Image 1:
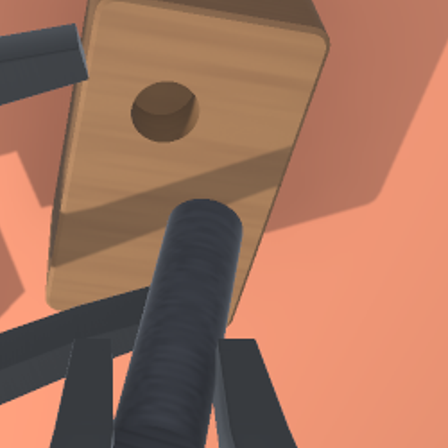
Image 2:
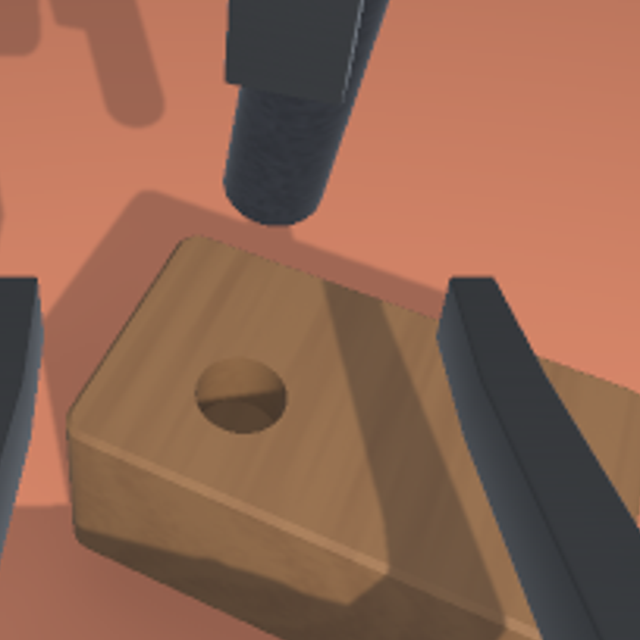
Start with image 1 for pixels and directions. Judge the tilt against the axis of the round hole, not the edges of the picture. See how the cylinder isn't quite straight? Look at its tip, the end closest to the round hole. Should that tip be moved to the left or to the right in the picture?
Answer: Left
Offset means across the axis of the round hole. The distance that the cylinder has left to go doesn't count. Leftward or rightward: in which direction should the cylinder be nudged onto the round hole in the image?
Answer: Leftward
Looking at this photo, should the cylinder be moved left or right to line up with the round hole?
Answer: It should be moved left.
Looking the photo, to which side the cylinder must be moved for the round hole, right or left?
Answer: Left
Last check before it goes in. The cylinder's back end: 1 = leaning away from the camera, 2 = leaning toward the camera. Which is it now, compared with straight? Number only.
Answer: 1
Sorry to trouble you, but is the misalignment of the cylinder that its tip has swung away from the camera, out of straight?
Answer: No
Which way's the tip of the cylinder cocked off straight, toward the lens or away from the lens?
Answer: Toward
